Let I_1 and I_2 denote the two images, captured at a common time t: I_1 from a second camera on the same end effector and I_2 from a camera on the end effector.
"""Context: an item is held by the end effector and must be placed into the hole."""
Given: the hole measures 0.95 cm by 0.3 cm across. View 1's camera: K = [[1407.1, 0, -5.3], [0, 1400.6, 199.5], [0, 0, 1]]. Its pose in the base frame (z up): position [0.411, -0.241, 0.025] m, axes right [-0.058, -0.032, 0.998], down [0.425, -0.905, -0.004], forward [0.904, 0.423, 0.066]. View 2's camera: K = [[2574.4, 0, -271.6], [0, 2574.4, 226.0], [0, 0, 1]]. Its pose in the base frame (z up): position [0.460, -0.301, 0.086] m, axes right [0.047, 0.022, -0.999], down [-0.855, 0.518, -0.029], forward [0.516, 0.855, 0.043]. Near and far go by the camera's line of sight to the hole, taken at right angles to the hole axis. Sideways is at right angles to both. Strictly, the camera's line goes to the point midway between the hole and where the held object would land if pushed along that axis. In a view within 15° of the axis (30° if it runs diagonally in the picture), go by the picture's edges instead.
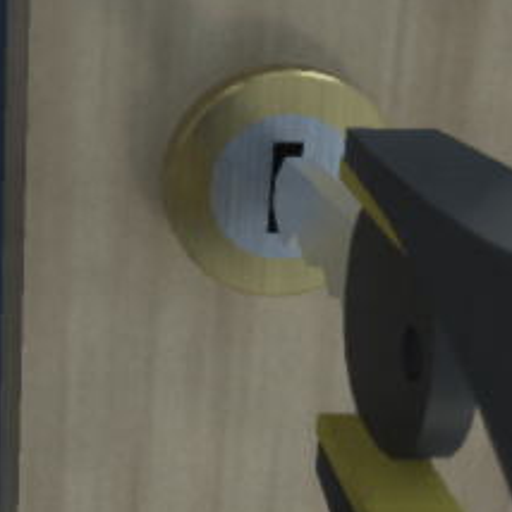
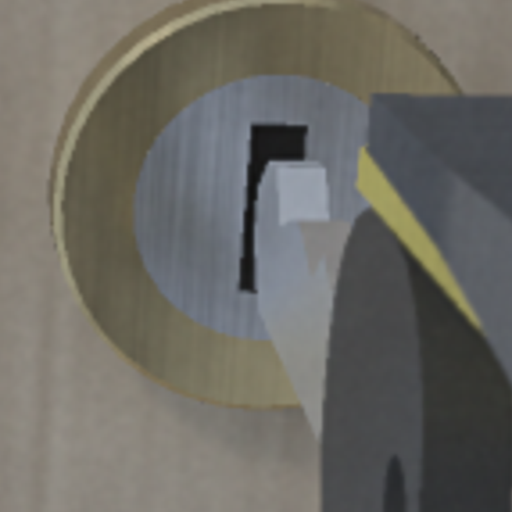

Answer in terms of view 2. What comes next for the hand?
It's lined up and straight, so guide it straight in.

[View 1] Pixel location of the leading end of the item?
(286, 192)

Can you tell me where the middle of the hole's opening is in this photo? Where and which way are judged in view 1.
(285, 187)

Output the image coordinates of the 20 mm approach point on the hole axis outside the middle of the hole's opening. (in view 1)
(346, 253)

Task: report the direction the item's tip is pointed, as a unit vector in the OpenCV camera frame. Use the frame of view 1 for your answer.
[-0.06, -0.29, 0.95]

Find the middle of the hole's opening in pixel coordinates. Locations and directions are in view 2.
(272, 209)

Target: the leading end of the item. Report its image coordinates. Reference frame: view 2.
(279, 213)

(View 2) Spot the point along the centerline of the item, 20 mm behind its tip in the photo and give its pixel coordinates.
(346, 336)

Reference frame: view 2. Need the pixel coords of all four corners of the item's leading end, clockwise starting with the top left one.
(257, 188), (304, 189), (300, 237), (254, 236)

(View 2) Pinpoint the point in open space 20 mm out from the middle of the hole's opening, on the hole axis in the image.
(337, 330)

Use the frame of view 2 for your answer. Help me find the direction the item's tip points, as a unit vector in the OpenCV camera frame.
[0.05, -0.29, 0.96]

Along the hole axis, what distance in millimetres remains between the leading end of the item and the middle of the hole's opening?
1.3 mm

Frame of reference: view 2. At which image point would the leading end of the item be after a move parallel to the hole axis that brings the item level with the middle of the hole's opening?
(275, 206)

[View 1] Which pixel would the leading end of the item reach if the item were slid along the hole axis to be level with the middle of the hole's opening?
(283, 189)

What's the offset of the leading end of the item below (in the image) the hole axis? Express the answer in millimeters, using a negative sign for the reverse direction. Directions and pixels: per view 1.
+0.2

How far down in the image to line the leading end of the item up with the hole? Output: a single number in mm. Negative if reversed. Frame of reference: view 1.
-0.2
